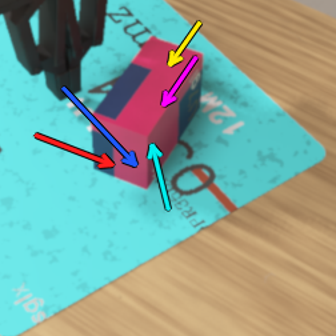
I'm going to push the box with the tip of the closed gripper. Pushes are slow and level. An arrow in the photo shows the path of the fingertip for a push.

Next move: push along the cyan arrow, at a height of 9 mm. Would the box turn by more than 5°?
Yes
